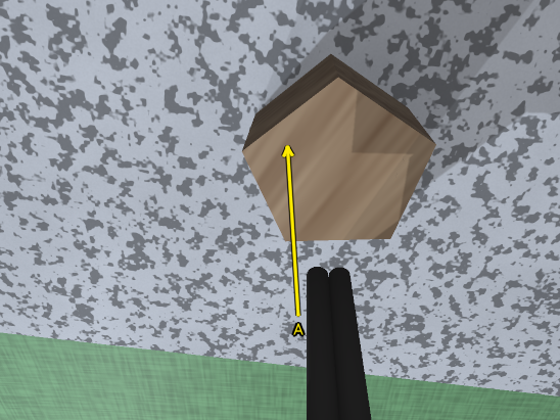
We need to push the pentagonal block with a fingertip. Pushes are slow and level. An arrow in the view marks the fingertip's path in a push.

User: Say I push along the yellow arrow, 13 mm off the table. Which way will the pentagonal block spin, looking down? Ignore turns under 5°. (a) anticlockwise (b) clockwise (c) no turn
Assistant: b
